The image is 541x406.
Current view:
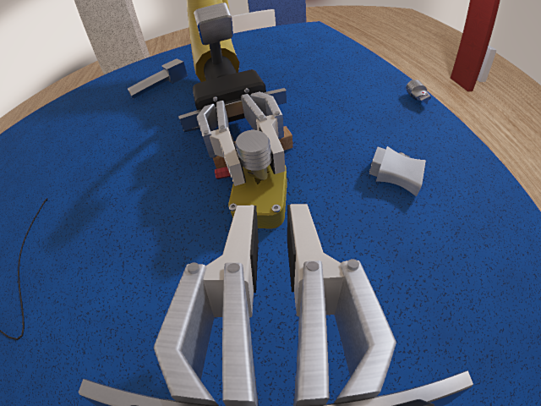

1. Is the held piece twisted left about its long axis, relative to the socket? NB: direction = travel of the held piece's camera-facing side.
No
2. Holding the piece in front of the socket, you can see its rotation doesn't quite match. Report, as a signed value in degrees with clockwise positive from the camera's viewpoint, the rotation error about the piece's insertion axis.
-37.6 degrees
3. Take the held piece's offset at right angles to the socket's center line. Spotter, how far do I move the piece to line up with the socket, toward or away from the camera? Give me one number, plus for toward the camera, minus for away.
-2.7 mm
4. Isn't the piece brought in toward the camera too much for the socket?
Yes
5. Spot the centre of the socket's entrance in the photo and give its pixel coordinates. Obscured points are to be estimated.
[259, 175]
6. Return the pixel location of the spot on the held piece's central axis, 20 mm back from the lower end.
[255, 158]
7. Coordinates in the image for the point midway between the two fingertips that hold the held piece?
[258, 168]
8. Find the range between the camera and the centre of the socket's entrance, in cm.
23.5 cm
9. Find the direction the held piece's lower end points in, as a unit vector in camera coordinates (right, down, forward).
[0.09, 0.58, 0.81]
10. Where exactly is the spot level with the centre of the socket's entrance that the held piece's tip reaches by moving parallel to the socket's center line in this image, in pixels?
[259, 177]
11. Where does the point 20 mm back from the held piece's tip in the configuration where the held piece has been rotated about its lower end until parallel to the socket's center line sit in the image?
[255, 158]
